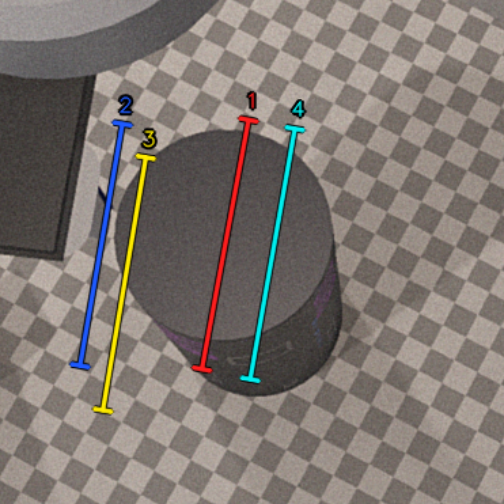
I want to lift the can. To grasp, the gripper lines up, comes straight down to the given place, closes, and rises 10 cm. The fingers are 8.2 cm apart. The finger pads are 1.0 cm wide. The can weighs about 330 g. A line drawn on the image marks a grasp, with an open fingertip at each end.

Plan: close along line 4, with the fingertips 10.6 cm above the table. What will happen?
It's held firmly, and lifts cleanly.
